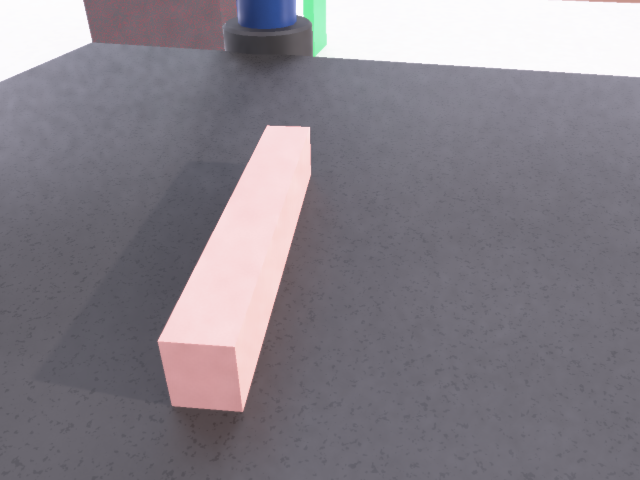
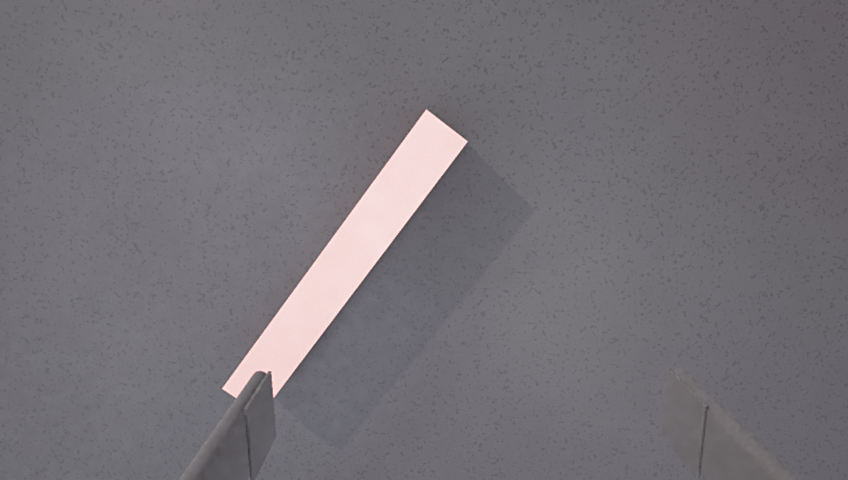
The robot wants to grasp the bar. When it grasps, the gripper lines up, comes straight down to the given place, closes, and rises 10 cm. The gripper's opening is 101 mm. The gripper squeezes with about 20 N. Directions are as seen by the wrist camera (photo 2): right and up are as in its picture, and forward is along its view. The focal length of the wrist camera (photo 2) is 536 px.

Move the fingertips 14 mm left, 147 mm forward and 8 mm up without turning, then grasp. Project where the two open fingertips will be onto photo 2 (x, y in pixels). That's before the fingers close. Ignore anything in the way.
[324, 304] and [514, 302]

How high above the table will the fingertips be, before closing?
11 mm

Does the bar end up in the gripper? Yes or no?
No

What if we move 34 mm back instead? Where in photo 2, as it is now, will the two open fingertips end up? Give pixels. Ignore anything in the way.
[226, 456] and [741, 453]
